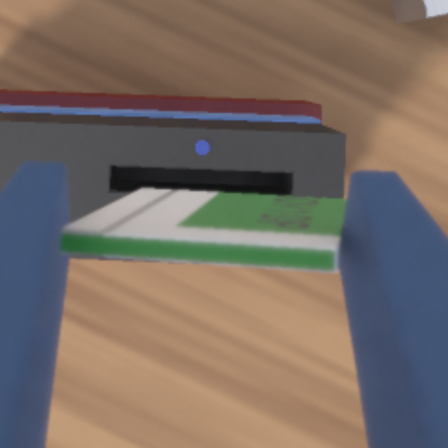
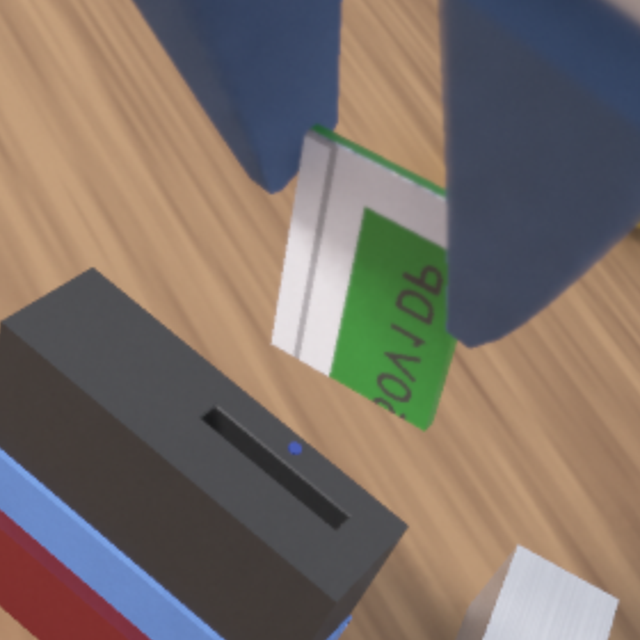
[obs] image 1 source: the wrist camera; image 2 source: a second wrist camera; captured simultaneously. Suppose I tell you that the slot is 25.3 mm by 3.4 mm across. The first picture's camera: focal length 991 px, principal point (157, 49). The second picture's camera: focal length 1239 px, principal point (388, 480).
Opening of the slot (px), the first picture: (201, 181)
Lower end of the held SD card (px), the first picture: (242, 202)
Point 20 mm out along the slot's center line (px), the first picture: (206, 201)
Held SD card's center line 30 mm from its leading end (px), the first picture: (197, 247)
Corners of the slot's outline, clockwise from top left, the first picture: (110, 166), (292, 173), (292, 197), (109, 190)
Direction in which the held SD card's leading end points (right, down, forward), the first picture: [0.22, 0.02, 0.98]
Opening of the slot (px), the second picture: (275, 466)
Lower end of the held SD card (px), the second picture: (350, 384)
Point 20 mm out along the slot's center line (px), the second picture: (318, 377)
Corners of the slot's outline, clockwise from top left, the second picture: (200, 417), (215, 405), (349, 515), (336, 529)
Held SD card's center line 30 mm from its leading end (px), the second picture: (395, 185)
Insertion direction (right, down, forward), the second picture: [-0.35, 0.58, 0.74]
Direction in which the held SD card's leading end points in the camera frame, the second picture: [-0.19, 0.69, 0.70]
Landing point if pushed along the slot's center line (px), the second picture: (298, 483)
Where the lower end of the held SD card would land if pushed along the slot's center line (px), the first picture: (231, 180)
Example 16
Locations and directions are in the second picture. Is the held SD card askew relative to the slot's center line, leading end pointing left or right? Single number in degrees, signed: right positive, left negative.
11
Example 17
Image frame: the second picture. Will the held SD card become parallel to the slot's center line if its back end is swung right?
Yes
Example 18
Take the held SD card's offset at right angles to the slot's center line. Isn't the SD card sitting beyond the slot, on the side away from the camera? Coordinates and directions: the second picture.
No
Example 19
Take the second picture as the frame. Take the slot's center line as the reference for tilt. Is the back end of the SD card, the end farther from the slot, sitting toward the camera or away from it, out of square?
Away from it
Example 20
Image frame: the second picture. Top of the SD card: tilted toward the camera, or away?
Away
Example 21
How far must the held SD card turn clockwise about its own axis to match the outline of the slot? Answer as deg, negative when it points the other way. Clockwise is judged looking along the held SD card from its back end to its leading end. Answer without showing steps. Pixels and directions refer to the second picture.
1
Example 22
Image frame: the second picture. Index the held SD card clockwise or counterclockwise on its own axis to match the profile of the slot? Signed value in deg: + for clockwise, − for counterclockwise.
1
